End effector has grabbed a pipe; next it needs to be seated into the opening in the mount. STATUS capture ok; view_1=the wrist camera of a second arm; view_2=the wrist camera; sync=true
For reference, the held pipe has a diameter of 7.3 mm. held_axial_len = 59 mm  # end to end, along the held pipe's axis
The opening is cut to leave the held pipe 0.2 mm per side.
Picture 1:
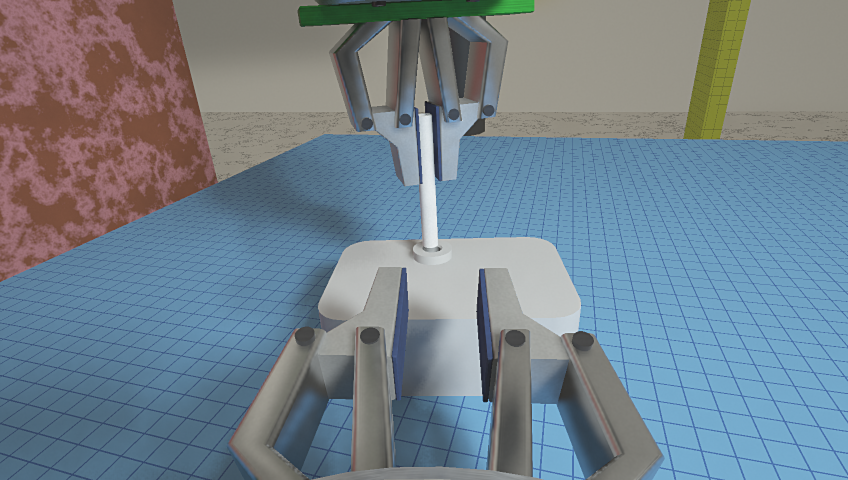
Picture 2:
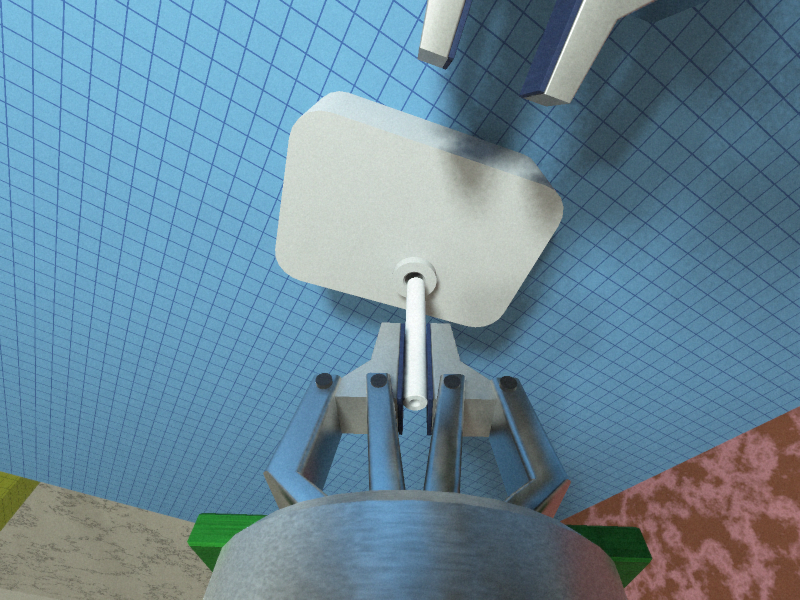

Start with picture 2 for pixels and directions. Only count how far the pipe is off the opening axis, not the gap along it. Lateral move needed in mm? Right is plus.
-1 mm
